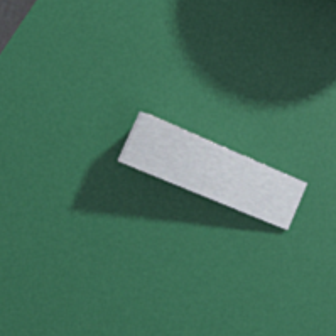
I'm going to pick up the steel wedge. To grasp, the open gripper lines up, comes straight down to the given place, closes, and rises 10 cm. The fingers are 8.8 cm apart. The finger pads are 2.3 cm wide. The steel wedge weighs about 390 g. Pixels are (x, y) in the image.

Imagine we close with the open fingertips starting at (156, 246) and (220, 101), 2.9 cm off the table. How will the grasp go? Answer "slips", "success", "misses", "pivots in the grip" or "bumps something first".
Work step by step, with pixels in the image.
Way in: clear.
Between the pads: nothing. They close 0.8 cm short of it.
Answer: misses
